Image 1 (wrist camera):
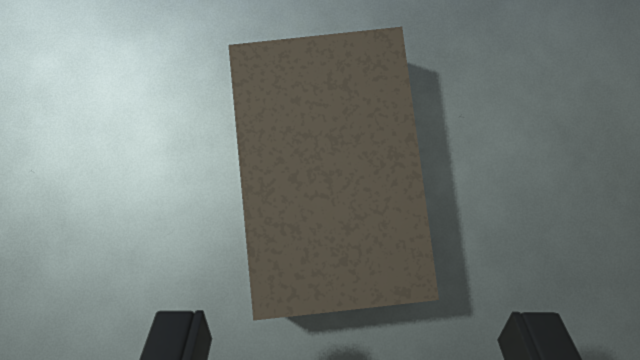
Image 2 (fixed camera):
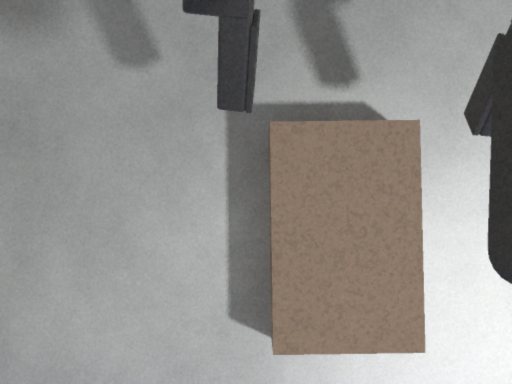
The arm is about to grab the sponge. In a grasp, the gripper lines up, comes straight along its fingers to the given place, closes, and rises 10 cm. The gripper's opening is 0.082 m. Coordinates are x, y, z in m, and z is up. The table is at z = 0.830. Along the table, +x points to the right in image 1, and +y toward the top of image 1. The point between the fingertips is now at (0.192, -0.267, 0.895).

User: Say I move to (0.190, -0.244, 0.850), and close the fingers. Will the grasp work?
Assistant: Yes

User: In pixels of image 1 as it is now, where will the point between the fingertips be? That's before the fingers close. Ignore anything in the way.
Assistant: (341, 232)

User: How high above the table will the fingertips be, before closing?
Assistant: 0.020 m
